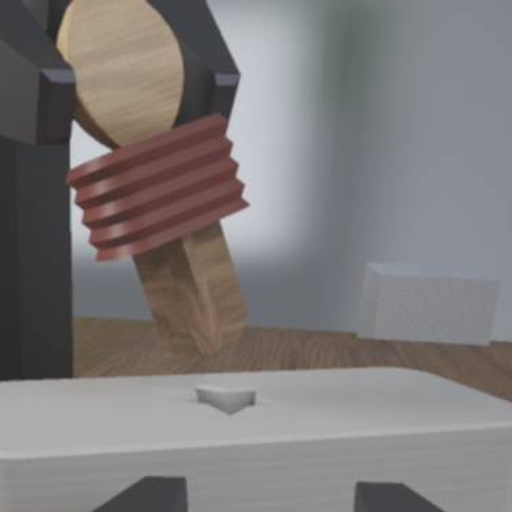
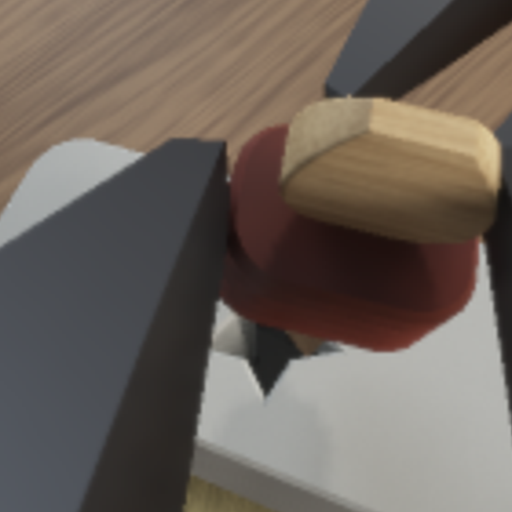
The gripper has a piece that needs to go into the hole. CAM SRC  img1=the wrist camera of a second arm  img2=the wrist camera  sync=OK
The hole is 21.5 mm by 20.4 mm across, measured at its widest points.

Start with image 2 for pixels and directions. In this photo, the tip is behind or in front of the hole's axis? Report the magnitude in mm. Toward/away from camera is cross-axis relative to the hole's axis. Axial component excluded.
In front, 2 mm
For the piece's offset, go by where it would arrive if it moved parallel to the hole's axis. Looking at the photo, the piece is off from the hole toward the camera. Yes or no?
Yes
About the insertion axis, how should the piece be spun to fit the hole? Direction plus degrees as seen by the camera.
CW 11.5°
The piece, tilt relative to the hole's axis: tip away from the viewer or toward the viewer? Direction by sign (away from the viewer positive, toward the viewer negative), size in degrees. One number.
14.9
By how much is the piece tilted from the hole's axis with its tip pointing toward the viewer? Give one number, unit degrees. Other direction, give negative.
-14.9
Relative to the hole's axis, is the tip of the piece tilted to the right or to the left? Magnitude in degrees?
Left, 14.7°
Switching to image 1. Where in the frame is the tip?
x=208, y=346
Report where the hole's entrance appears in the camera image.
x=227, y=397
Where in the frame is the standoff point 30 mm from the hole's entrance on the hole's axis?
x=236, y=245
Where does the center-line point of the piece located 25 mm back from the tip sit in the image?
x=168, y=221
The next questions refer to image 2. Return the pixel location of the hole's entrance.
x=268, y=327
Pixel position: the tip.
x=290, y=302
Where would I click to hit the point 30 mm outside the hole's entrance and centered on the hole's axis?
x=234, y=241
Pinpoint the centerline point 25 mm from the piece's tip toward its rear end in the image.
x=328, y=252
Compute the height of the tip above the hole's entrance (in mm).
11 mm
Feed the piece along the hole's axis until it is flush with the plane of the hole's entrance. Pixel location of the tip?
x=300, y=330
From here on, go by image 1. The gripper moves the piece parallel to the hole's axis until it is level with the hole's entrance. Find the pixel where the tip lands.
x=206, y=399
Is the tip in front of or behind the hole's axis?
In front
